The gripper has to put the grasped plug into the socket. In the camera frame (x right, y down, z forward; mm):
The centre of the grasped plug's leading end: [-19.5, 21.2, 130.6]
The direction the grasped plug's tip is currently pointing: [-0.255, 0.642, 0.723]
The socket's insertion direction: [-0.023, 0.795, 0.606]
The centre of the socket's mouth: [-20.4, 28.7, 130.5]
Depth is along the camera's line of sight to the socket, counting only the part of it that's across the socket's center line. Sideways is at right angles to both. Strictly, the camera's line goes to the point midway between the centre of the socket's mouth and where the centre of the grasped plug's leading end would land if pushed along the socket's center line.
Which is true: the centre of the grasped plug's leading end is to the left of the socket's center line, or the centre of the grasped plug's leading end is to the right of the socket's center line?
right
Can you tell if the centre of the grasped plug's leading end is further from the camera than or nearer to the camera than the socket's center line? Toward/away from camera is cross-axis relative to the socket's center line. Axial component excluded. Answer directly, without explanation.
further
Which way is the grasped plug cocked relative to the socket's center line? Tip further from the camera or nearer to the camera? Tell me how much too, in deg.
further, 13 deg
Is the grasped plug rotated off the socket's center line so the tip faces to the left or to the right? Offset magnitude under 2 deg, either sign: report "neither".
left
